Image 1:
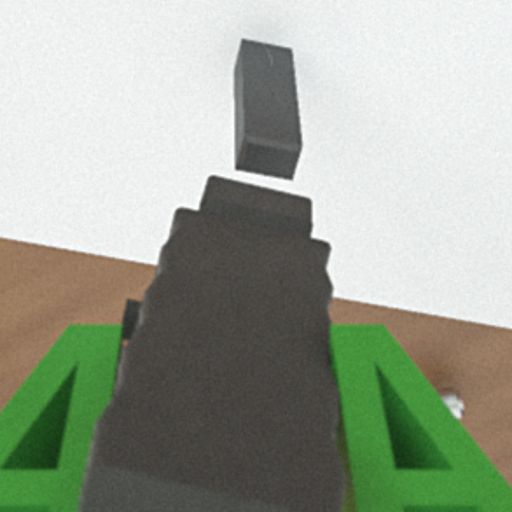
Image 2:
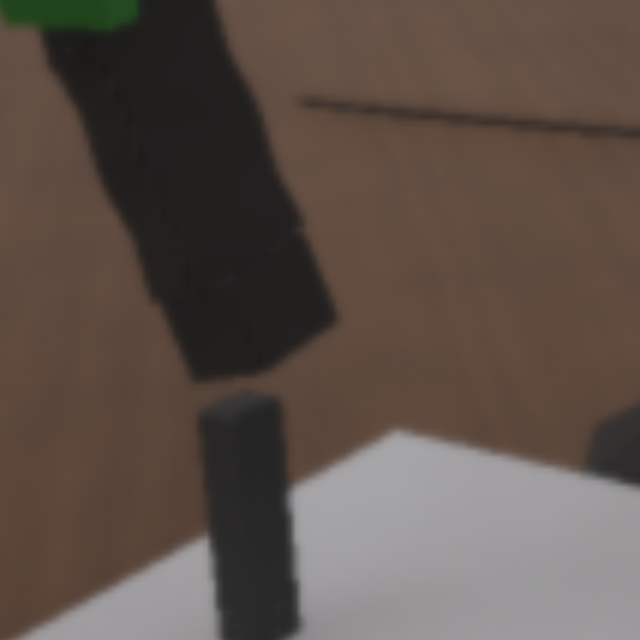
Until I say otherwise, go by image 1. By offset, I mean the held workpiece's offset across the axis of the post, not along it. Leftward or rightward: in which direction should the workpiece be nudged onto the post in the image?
Rightward
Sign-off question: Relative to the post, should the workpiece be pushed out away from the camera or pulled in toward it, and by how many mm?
In toward the camera, 4.8 mm
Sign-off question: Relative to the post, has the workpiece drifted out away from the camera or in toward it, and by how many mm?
Out away from the camera, 4.8 mm
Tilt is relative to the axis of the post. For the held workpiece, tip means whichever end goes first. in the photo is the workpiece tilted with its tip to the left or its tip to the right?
right
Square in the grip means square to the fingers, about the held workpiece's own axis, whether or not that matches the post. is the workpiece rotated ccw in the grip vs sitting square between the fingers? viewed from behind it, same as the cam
no
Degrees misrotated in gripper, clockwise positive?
+13°
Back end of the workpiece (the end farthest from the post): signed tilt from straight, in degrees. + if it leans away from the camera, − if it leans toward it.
-18°
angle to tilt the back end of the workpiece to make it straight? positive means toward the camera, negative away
-18°
